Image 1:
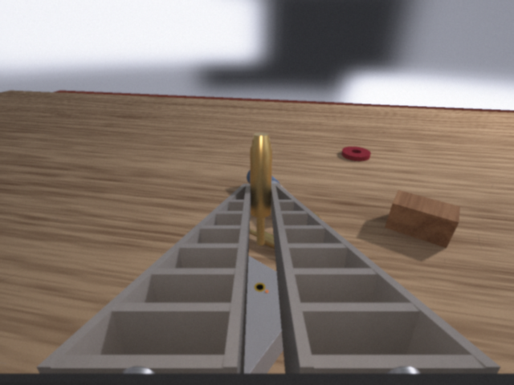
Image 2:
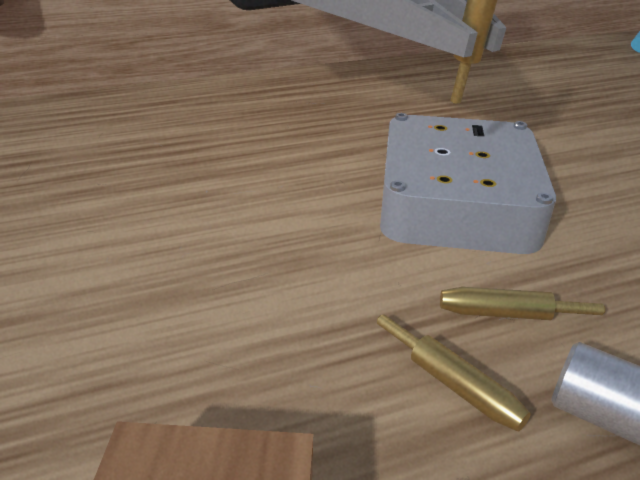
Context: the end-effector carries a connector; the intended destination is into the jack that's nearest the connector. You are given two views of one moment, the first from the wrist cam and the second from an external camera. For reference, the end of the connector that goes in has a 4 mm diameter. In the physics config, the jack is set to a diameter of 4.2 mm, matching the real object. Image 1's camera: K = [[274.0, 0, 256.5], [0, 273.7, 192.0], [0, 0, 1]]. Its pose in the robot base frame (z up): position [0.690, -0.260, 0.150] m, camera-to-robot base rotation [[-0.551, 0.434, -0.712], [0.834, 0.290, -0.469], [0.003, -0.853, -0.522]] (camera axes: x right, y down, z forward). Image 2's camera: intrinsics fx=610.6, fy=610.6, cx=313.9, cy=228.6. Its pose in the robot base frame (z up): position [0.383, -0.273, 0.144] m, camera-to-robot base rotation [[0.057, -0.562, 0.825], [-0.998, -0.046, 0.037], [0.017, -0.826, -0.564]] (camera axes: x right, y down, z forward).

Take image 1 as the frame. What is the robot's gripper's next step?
Tilt the connector's tail end 7° toward the camera, pivoting on its lower end. Shift the connector 1 mm away from the camera. Then slide it straight in.
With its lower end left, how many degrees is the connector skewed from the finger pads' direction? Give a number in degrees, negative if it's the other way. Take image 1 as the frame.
0
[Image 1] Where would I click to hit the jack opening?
[259, 287]
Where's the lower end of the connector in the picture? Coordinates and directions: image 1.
[260, 244]
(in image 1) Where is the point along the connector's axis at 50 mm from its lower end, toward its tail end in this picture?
[261, 146]
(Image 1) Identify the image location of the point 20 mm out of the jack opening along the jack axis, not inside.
[260, 261]
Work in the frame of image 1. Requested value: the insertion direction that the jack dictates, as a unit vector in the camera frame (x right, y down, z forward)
[0.00, 0.85, 0.52]
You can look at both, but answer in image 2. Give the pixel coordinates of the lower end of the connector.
[455, 102]
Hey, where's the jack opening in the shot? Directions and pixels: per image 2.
[444, 179]
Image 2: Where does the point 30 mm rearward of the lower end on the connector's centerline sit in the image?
[475, 24]
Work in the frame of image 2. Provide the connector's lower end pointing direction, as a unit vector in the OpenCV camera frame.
[-0.08, 0.76, 0.65]
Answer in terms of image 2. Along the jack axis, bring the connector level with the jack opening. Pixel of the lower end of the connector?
[443, 178]
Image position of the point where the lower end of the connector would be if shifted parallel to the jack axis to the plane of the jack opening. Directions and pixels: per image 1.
[259, 288]
